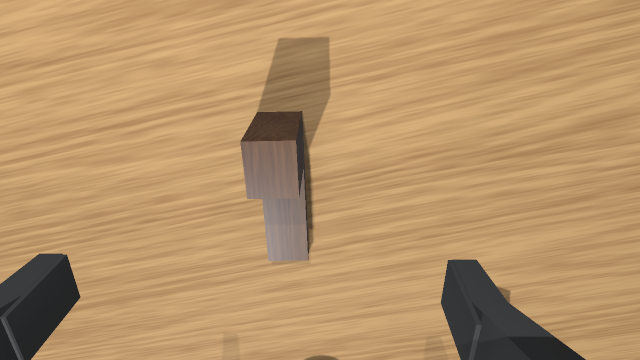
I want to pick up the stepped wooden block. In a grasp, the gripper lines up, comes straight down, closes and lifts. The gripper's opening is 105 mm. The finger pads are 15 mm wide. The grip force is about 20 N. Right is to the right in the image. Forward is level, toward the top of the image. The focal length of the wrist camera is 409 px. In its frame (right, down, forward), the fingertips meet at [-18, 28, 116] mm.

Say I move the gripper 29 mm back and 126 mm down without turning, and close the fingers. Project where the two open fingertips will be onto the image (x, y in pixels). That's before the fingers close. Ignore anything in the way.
[206, 178] and [383, 180]

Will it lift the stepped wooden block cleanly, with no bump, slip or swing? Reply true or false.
true
